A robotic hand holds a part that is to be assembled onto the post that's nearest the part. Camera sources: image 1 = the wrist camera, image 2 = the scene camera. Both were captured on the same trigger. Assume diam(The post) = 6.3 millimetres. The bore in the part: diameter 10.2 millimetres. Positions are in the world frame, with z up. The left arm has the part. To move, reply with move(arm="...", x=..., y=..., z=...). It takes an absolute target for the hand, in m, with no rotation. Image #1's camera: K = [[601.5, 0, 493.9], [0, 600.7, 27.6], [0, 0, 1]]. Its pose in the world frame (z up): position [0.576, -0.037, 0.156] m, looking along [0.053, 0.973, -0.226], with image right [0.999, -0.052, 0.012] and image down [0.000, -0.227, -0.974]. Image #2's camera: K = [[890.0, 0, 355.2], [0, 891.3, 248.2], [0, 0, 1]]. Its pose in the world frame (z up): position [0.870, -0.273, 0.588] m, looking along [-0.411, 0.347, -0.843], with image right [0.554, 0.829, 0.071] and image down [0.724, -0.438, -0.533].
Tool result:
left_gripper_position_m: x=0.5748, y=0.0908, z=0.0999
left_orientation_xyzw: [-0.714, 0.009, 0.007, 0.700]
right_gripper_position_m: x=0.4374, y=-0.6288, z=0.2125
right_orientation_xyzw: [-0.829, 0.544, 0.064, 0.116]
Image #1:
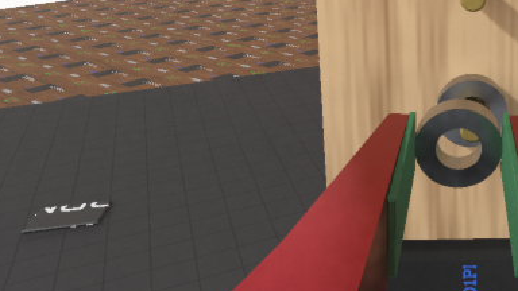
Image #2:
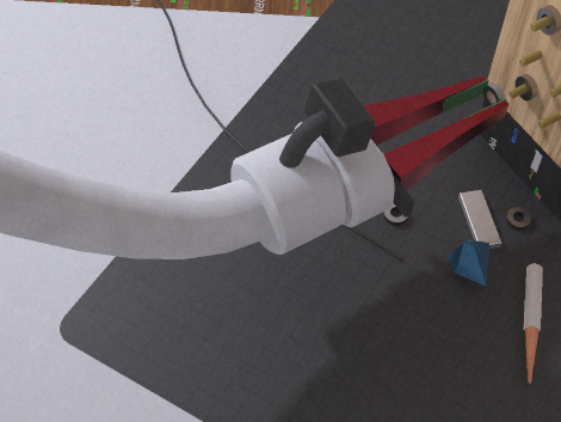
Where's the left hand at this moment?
x=0.5748, y=0.0908, z=0.0999

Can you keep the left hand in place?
move(arm="left", x=0.5748, y=0.0908, z=0.0999)
